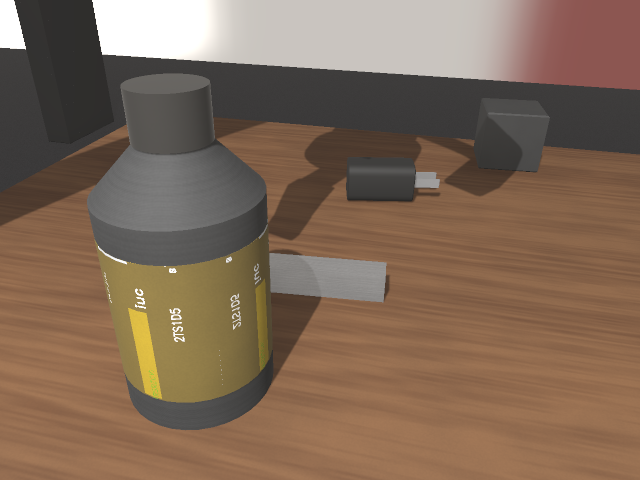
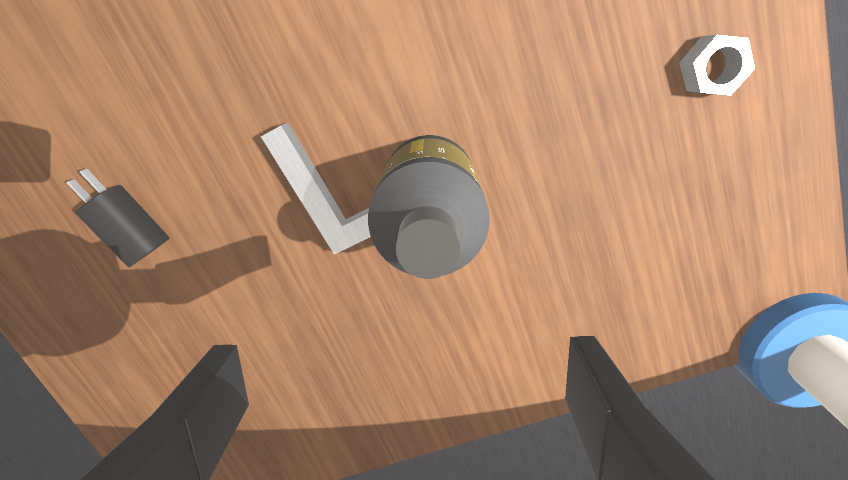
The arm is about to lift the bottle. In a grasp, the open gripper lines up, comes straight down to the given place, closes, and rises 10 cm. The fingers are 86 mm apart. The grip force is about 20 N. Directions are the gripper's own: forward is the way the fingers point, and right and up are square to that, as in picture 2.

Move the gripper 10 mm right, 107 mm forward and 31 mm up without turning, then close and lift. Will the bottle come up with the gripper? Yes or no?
No
